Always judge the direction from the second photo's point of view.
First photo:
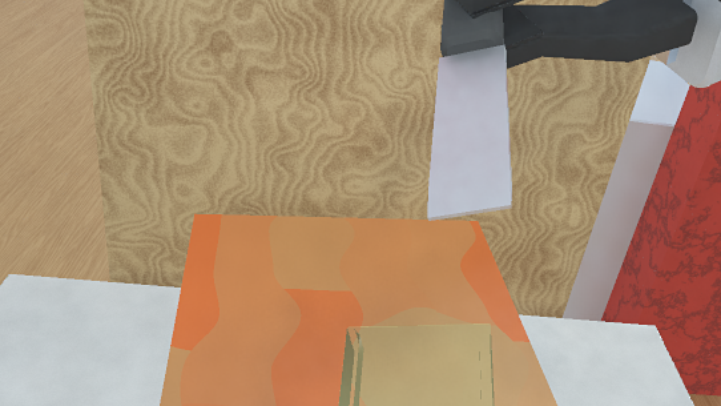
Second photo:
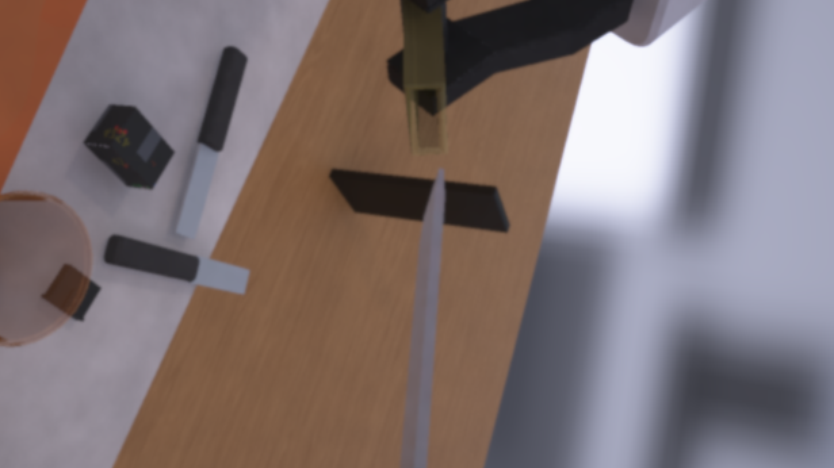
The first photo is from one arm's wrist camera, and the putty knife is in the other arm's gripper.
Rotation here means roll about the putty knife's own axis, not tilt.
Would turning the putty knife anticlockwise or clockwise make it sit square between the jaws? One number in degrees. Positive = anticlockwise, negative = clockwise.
12.8
